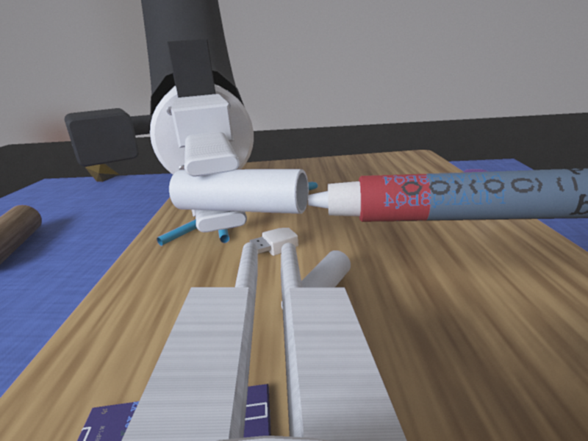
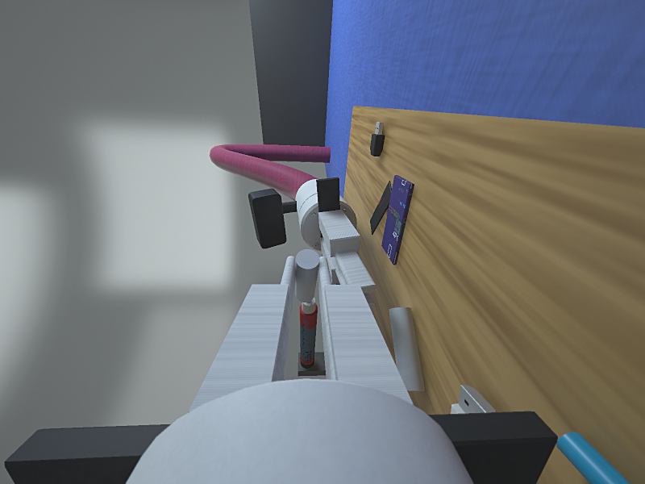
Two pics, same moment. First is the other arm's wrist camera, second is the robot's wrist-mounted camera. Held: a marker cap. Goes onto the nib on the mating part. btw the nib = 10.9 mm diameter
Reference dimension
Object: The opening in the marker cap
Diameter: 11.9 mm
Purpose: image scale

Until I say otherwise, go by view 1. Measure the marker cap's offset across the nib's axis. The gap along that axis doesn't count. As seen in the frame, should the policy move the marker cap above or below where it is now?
Below
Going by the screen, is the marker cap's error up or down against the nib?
The error is up on the screen.
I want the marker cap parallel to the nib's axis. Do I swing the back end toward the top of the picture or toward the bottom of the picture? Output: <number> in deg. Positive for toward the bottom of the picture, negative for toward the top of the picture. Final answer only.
2
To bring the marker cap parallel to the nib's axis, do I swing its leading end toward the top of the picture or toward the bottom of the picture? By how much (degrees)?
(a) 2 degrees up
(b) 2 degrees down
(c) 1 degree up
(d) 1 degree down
a
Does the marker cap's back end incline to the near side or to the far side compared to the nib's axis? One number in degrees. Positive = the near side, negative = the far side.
-12
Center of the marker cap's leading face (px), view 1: [302, 191]
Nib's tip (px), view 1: [308, 200]
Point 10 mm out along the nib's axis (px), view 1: [277, 201]
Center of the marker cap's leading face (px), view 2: [305, 293]
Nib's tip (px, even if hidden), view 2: [309, 295]
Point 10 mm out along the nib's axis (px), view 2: [309, 286]
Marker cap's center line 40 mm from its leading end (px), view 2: [307, 263]
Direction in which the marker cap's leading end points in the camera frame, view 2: [-0.09, 0.63, 0.77]
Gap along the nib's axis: 1.8 mm
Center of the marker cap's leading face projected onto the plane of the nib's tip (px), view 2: [305, 295]
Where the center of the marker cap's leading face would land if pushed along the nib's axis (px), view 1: [308, 191]
